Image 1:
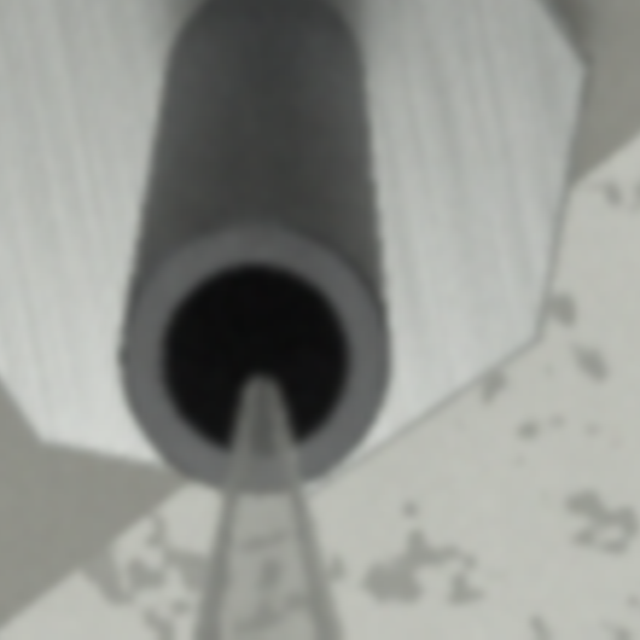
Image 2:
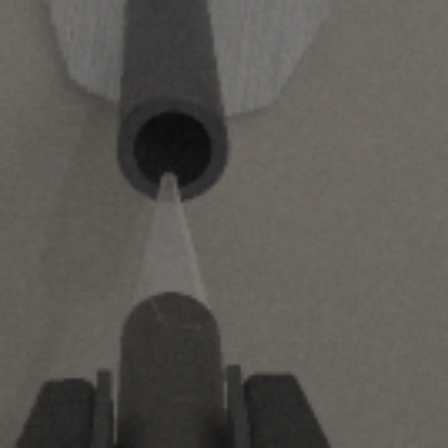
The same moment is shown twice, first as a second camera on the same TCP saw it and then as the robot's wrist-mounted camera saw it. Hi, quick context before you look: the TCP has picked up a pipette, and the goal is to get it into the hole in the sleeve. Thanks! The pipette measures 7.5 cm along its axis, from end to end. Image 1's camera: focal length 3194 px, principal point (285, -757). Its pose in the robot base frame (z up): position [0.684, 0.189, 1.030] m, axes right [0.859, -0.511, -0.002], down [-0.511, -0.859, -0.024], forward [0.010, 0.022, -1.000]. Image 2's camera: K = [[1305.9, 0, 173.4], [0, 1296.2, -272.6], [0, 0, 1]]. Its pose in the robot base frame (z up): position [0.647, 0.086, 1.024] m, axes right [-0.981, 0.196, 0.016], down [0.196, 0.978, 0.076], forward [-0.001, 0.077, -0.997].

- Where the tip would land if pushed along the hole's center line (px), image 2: (167, 153)
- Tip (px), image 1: (261, 396)
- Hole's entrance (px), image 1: (255, 359)
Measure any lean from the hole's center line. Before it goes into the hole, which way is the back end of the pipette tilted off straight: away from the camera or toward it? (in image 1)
The back end is tilted 2° away from the camera.
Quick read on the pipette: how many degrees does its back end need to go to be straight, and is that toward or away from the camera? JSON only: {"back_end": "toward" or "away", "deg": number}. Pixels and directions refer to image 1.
{"back_end": "toward", "deg": 2}
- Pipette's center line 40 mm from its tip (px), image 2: (170, 366)
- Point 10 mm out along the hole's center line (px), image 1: (252, 431)
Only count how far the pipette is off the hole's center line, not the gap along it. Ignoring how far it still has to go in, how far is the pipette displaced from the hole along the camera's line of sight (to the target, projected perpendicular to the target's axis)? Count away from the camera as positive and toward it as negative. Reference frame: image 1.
-1 mm
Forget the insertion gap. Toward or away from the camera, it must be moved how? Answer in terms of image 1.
Away from the camera
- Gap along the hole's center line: 7 mm
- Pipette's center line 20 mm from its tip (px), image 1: (266, 583)
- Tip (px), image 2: (168, 179)
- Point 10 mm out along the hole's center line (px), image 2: (174, 185)
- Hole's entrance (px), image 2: (172, 149)
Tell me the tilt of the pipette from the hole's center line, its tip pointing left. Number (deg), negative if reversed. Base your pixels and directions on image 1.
+1
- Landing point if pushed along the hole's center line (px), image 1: (263, 346)
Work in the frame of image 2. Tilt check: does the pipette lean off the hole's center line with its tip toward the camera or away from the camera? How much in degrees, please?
Away, 2 degrees
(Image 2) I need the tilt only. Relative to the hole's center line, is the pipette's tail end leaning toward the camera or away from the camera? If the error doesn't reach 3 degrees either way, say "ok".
ok
